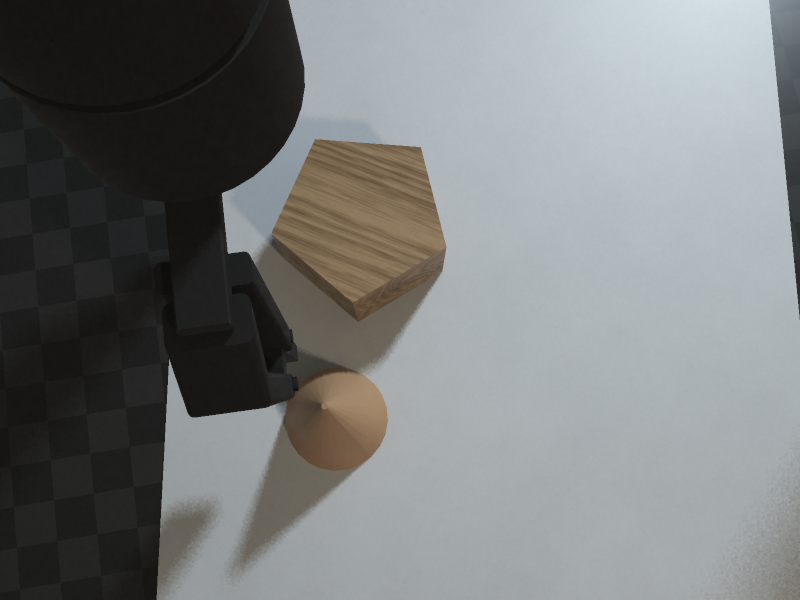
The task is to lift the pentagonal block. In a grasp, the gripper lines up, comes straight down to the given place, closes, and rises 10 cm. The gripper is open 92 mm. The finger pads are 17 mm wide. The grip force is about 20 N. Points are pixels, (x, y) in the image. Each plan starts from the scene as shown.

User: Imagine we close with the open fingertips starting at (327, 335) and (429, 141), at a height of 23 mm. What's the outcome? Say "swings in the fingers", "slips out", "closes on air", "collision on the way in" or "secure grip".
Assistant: secure grip

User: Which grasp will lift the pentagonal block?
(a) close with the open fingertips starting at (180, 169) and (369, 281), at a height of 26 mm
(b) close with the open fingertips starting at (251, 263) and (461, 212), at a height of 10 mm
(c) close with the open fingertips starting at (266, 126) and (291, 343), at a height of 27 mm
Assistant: (b)

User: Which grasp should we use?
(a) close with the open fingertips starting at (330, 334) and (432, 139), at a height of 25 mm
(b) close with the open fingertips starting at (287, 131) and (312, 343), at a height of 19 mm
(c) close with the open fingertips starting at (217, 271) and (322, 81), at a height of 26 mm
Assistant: (a)

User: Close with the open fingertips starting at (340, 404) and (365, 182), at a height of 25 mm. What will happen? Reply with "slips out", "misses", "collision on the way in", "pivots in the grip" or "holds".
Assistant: collision on the way in

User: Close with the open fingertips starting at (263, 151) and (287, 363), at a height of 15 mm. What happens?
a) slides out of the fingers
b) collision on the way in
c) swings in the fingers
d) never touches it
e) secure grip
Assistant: a

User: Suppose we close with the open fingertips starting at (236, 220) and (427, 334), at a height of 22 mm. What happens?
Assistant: It's held firmly, and lifts cleanly.
